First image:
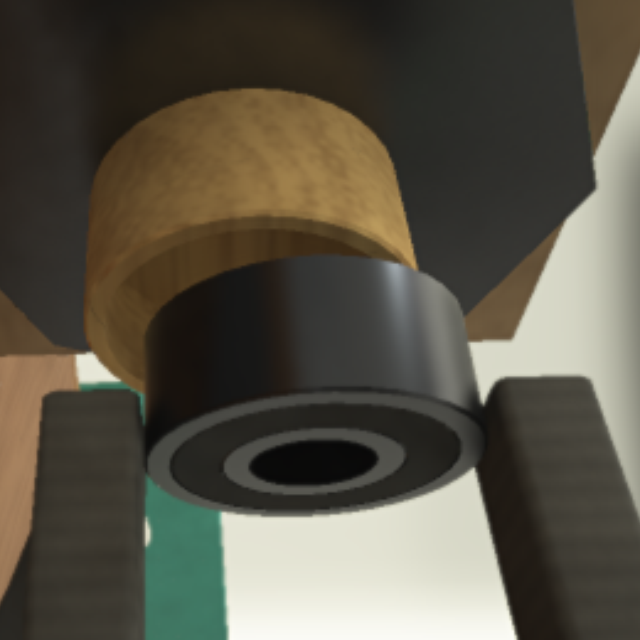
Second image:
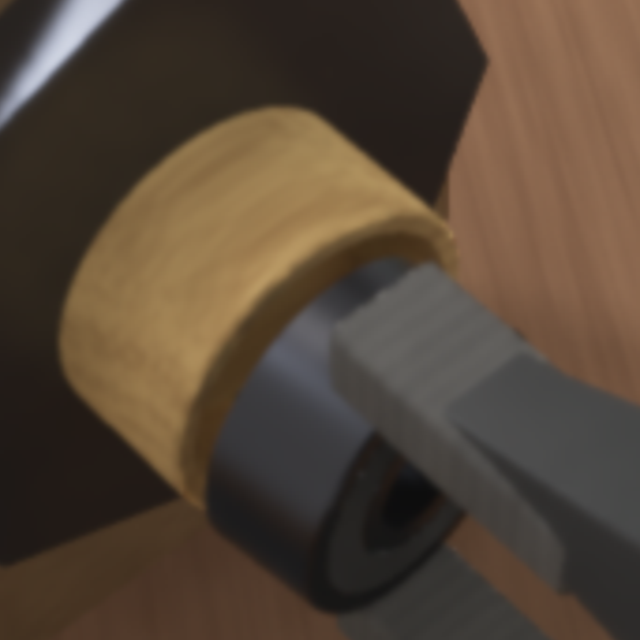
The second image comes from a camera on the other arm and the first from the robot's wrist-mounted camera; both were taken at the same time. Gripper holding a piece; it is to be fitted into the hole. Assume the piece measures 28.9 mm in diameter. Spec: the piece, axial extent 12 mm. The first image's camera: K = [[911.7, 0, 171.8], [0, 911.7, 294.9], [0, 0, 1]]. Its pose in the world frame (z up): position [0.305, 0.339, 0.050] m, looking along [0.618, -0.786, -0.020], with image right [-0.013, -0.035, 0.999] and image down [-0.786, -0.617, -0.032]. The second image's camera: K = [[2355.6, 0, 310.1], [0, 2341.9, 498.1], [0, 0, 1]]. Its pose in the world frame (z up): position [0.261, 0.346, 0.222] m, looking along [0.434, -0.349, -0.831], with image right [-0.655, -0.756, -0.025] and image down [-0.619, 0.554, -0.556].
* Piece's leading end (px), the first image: (300, 343)
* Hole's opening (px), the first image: (252, 328)
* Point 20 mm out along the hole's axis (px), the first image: (267, 518)
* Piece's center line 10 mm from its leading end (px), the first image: (311, 445)
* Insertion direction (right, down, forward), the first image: [-0.01, -0.79, 0.62]
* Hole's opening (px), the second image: (323, 367)
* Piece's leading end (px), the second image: (322, 402)
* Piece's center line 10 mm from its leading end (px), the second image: (410, 465)
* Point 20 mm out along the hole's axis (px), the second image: (478, 507)
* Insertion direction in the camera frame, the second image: [-0.65, -0.62, 0.43]
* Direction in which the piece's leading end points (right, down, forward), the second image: [-0.74, -0.55, 0.39]
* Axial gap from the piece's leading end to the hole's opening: 5.0 mm
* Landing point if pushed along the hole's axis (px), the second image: (283, 367)
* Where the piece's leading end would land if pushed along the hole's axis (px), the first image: (295, 300)
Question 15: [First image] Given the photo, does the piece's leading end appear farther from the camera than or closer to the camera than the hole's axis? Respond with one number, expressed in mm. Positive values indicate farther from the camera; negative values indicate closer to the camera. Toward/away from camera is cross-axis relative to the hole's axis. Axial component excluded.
-3.9
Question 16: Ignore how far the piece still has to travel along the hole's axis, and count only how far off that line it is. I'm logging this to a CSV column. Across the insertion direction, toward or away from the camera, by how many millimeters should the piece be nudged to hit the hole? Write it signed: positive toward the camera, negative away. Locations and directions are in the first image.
-3.9
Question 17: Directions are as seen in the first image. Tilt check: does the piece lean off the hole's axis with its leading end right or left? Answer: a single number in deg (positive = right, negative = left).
1
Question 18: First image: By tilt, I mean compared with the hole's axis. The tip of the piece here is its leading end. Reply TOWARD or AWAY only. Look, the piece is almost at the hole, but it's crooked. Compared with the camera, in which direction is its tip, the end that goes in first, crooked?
TOWARD
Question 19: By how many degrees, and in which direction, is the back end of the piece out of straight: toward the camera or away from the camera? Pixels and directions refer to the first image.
6°, away from the camera
